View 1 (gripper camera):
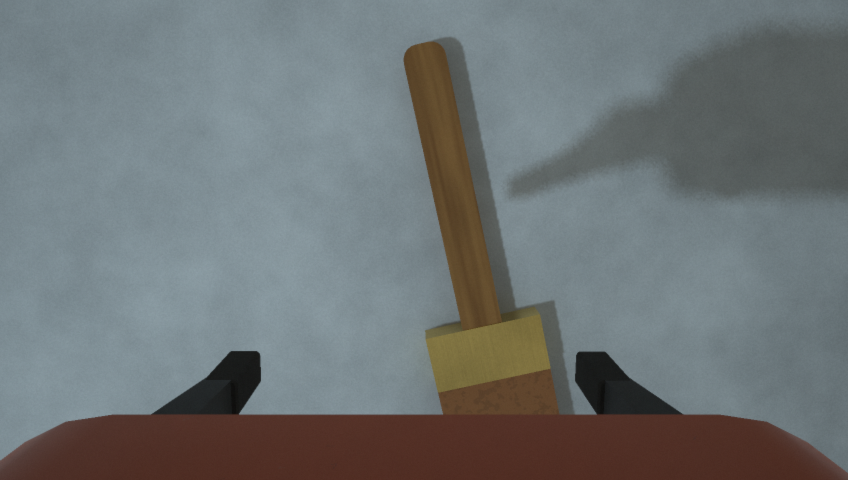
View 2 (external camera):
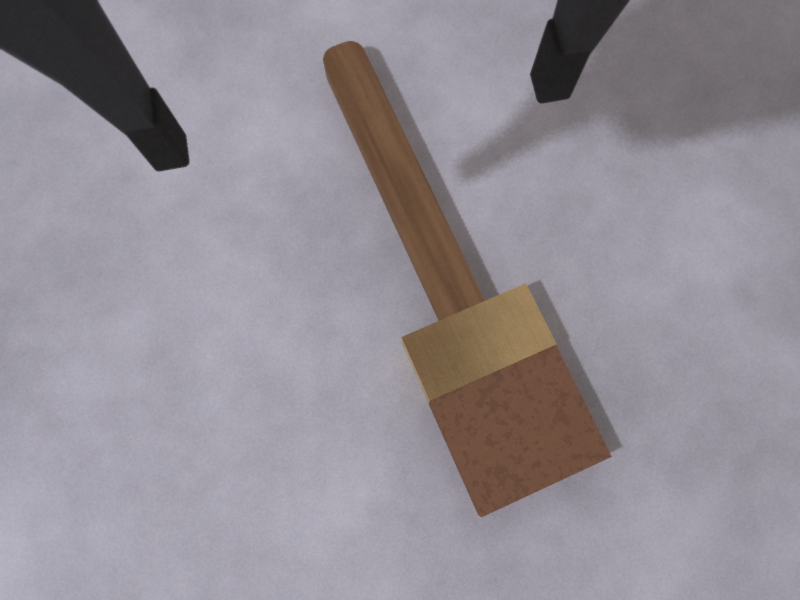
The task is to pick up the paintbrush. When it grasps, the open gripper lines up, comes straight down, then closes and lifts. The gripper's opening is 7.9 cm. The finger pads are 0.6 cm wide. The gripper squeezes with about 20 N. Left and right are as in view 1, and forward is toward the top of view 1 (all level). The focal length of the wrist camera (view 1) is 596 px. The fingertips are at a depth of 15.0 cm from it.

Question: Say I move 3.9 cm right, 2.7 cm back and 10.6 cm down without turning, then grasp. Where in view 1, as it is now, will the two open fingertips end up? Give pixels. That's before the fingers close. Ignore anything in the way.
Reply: [418, 337] and [600, 337]

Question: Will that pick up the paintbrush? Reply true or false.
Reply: false
